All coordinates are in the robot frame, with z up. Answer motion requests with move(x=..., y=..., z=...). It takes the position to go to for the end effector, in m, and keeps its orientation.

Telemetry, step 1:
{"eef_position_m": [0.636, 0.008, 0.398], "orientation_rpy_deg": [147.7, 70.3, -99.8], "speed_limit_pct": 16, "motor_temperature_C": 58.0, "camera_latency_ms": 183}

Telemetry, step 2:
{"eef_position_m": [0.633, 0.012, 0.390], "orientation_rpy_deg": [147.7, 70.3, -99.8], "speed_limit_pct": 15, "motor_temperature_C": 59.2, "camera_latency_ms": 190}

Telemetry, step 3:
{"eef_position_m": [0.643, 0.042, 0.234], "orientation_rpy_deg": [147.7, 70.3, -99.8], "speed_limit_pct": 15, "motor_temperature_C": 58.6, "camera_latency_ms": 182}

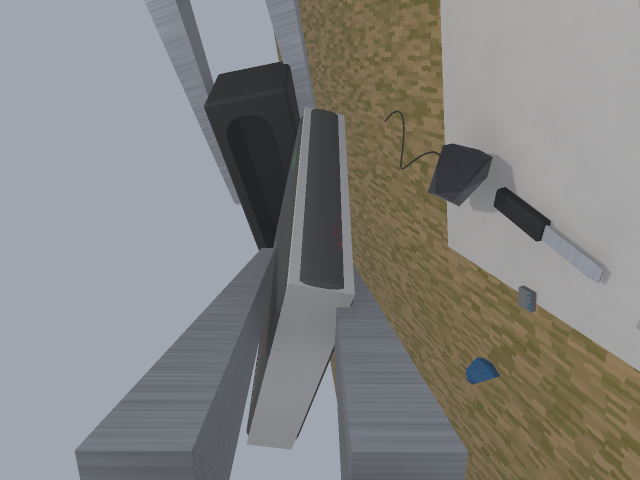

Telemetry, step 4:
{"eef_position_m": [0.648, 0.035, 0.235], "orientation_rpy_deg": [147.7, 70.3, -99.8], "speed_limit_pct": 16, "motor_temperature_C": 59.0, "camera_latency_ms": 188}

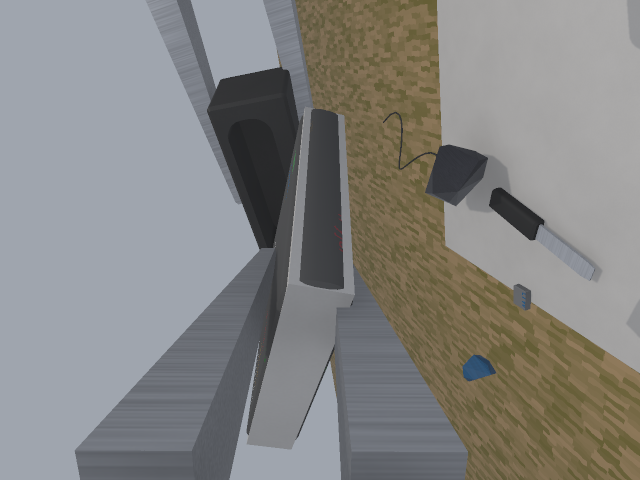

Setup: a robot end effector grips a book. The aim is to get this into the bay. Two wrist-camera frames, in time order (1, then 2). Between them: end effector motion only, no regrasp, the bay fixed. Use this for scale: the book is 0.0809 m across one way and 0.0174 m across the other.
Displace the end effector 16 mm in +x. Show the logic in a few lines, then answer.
Now at [0.648, 0.035, 0.235]
Move by [0.016, 0.000, 0.000]
x: 0.648 + 0.016 = 0.664
y: 0.035 + 0.000 = 0.035
z: 0.235 + 0.000 = 0.235
So: move(x=0.664, y=0.035, z=0.235)
